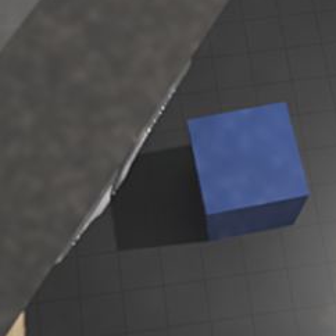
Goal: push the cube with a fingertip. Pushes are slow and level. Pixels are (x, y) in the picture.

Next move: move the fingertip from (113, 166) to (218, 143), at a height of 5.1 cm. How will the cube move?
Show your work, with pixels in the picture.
In the picture, it goes mostly right.
The center of mass is at (244, 176). Projected to the push's height, it's at (246, 162).
The push's line passes above the center of mass.
Pushing right, above the center of mass, turns it clockwise.
Answer: It slides, and turns clockwise by about 25° (seen from above).
